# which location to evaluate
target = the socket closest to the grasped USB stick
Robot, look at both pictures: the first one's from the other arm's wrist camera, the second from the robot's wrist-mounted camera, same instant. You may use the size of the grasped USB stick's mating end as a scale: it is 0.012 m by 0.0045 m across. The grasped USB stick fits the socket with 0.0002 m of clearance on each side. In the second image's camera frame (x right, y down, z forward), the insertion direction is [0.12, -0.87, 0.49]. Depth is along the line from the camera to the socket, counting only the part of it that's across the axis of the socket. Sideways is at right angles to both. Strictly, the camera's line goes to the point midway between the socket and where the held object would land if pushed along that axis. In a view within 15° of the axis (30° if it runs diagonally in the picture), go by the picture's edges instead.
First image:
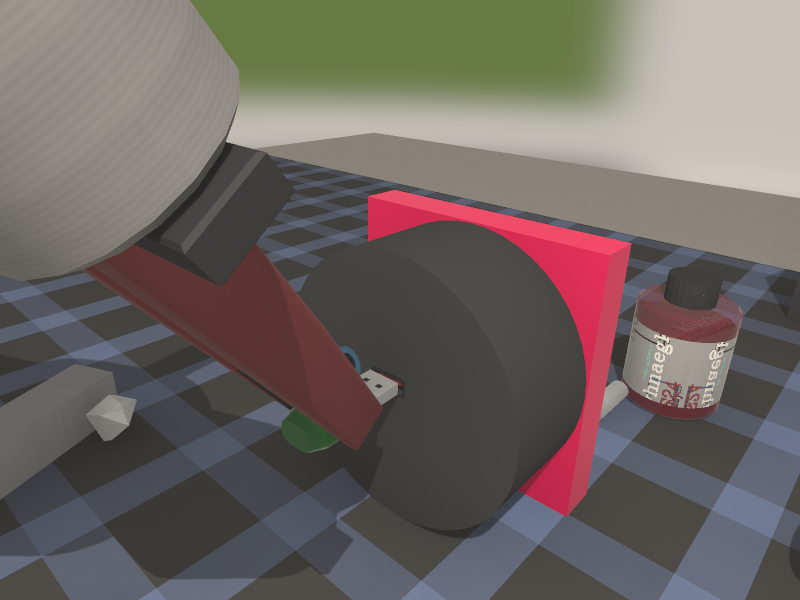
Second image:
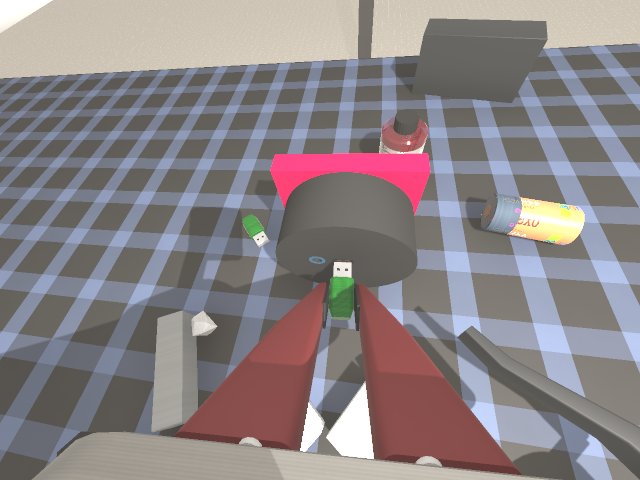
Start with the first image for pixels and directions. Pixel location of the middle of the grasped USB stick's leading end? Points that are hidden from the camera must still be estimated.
[384, 381]

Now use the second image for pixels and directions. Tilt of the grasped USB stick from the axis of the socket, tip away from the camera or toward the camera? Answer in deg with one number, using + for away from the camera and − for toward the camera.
0

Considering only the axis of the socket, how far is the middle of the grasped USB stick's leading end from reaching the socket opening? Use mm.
2 mm

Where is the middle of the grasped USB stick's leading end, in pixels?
[342, 263]

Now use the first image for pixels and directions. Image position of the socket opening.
[388, 382]

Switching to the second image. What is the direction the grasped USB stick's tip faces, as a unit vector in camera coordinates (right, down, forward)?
[0.07, -0.87, 0.49]

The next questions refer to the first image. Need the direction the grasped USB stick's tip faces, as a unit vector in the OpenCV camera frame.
[0.63, -0.30, 0.72]

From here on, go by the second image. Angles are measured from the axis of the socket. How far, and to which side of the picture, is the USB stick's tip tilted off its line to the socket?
3° to the left

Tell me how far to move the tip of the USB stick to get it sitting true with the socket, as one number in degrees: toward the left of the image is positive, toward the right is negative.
-3°

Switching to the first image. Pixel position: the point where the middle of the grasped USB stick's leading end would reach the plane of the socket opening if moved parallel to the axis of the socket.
[387, 379]

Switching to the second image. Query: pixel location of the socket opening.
[343, 261]

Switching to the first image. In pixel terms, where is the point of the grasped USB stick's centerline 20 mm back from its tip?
[340, 408]

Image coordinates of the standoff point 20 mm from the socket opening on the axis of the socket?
[342, 408]

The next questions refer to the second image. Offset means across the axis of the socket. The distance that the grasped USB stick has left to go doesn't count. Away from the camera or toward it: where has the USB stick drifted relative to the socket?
Toward it

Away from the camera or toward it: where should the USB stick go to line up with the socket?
Away from it

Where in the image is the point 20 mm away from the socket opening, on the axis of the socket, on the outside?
[341, 289]

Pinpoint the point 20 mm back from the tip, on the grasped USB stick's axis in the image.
[341, 291]

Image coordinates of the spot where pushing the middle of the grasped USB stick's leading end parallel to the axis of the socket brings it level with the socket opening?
[342, 261]

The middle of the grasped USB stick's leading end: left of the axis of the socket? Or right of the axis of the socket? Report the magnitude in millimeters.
0 mm
